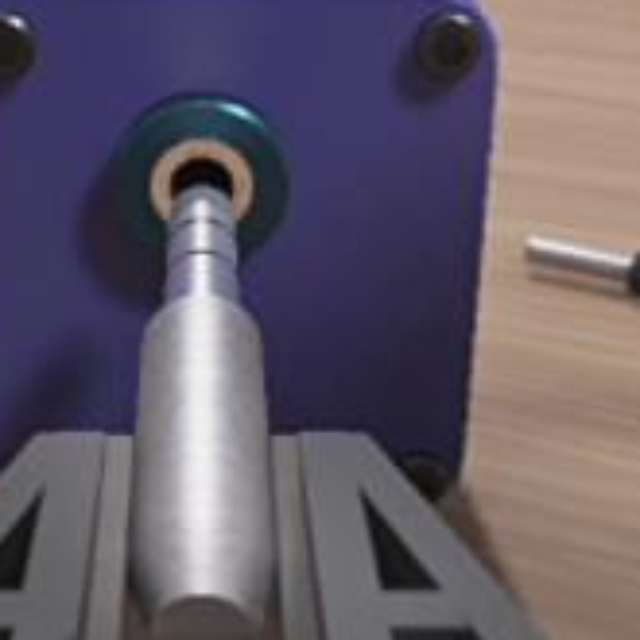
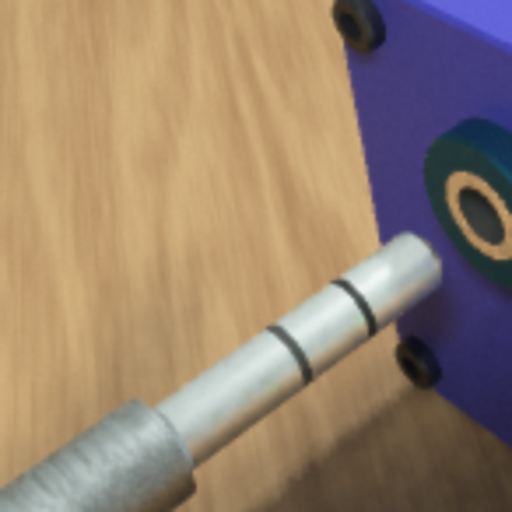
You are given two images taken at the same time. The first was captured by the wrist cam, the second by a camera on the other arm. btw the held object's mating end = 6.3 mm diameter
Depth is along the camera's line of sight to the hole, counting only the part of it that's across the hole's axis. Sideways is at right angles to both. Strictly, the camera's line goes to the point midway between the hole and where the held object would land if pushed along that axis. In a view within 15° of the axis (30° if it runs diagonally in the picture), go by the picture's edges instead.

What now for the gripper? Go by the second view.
It's lined up and straight, so guide it straight in.

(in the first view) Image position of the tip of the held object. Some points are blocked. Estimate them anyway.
x=201, y=214

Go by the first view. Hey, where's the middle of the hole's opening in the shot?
x=201, y=187

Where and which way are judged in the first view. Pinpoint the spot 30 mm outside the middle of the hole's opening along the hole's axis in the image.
x=201, y=311

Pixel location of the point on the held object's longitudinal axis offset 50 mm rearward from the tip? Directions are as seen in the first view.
x=201, y=473

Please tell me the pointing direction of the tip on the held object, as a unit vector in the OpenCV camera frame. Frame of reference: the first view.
[0.00, -0.46, 0.89]

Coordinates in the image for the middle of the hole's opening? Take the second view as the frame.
x=481, y=216

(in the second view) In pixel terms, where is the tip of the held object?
x=426, y=255

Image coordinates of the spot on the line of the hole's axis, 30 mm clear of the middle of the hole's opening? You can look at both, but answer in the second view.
x=233, y=394

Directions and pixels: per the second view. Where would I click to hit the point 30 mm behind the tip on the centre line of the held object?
x=161, y=446

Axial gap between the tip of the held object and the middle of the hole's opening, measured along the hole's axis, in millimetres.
7.4 mm

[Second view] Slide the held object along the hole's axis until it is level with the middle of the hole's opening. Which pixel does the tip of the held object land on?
x=481, y=216

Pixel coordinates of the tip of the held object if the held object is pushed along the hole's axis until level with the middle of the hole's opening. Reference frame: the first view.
x=201, y=187
